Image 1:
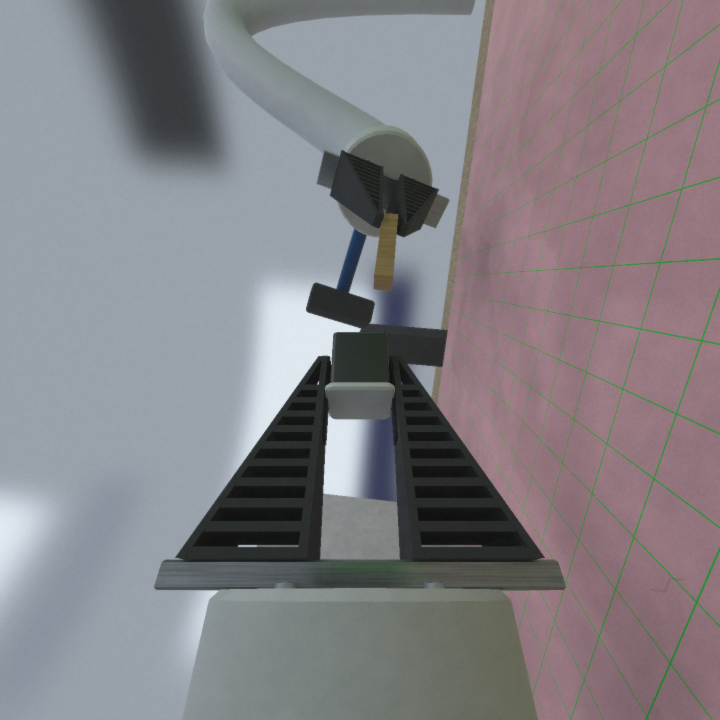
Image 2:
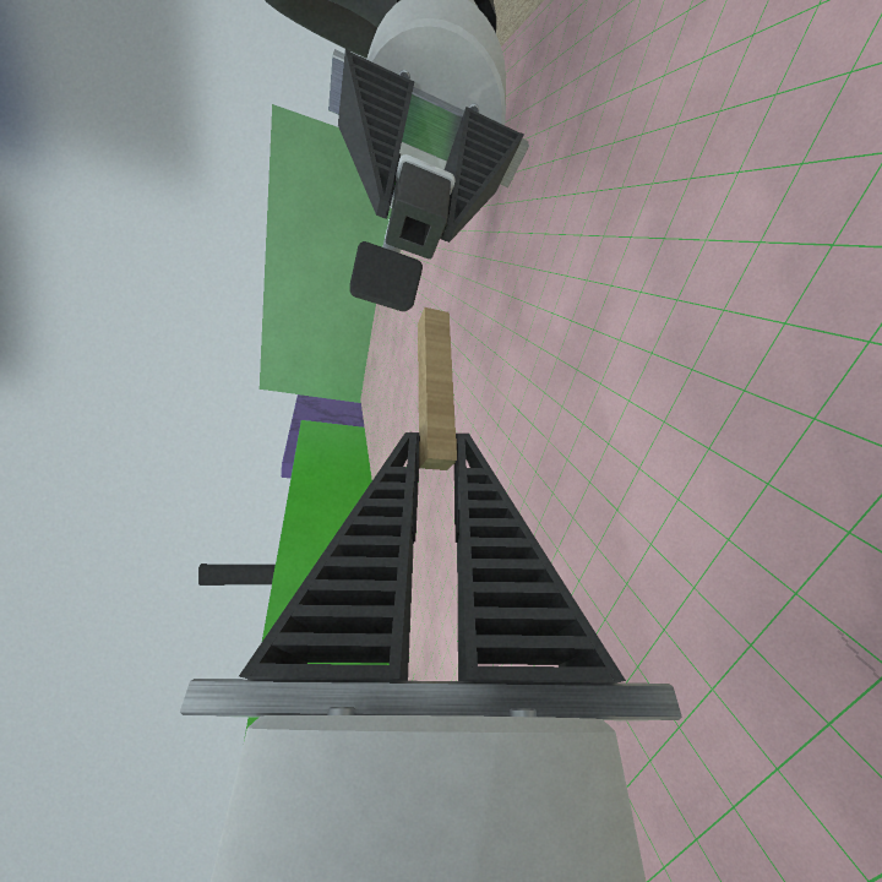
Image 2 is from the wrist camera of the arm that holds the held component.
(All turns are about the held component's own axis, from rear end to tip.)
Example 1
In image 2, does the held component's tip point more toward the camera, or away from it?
Away

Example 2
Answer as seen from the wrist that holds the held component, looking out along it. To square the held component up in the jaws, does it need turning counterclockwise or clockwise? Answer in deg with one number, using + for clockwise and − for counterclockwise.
-18

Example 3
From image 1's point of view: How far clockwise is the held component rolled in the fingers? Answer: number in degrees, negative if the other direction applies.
-18

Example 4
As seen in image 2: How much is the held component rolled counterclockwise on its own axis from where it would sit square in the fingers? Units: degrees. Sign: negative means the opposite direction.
-18
